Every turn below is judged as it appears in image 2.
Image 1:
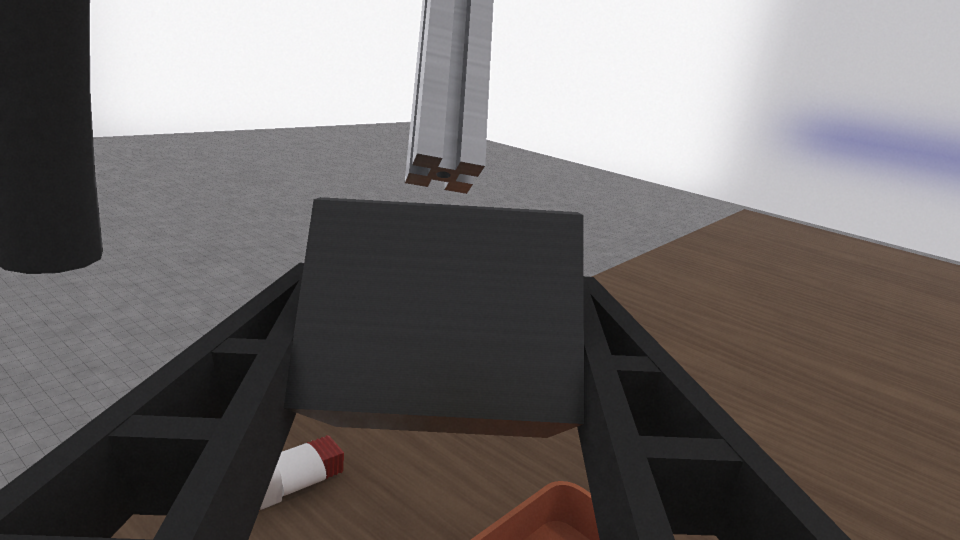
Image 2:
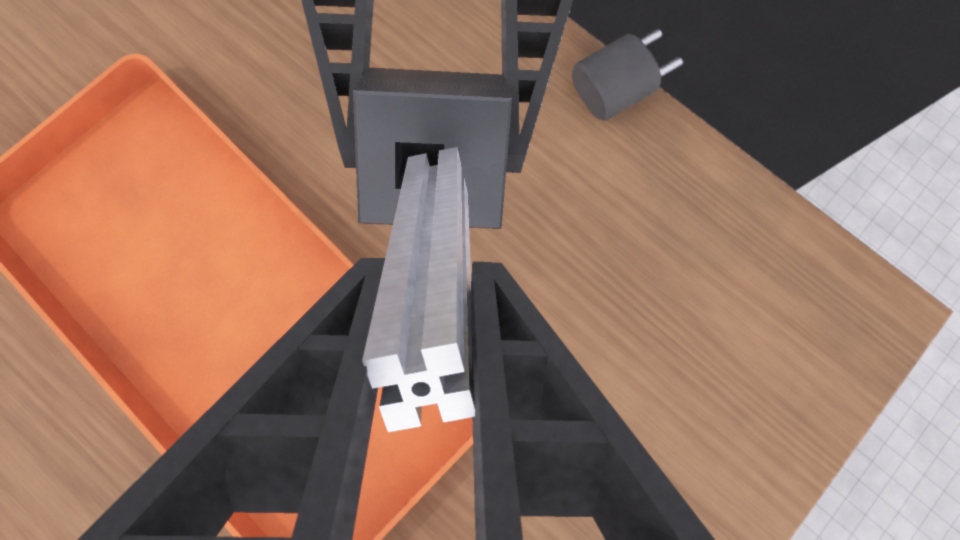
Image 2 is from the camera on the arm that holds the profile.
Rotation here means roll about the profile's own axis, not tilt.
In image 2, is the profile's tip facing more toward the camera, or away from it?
away

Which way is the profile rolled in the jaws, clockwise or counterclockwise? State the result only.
counterclockwise

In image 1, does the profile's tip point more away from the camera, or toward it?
toward
